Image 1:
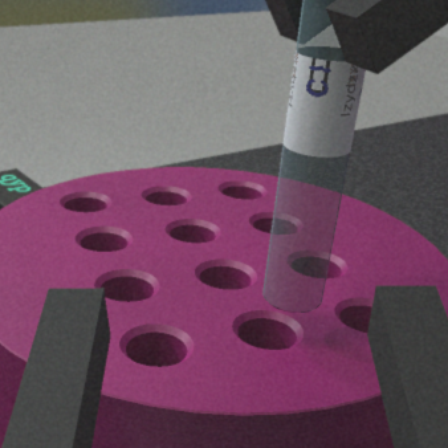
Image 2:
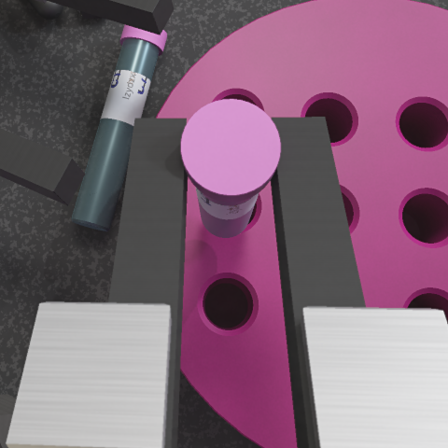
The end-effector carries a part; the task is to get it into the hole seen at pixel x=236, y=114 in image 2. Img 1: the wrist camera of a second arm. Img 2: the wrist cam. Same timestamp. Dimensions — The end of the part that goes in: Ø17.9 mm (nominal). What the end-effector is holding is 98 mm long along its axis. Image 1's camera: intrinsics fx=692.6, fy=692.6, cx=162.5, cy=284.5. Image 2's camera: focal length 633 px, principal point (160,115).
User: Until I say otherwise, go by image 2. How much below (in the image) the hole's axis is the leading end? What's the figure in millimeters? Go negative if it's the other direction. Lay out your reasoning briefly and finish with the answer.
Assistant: Leading end at (225,213), hole at (236,114)
Gap along the axis ≈ 12.0 mm
Pushed straight in, it lands at (224,218)
Its miss has a component of 103.5 px toward the bottom of the picture
Scale that way ≈ 2.51 px/mm
Offset = 103.5 / 2.51 = 41.2 mm
So: +41.2
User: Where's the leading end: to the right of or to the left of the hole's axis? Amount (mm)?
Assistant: left, 5.9 mm
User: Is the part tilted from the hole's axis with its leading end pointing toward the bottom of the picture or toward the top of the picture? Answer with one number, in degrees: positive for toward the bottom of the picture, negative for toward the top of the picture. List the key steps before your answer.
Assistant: Leading end at (225,213)
50 mm back along its center line: (227,187)
If it were straight, that would be at (227,187)
The difference has a component of 0.2 px toward the bottom of the picture
At about 3.44 px/mm, that's 0.2 / 3.44 = 0.1 mm
Its upper end leans asin(0.1 / 50) = 0° that way
So: 0
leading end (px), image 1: (291,298)
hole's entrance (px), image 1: (156,344)
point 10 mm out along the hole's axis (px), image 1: (158,316)
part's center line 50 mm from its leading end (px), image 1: (317,139)
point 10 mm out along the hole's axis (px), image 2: (237,106)
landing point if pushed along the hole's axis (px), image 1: (286,331)
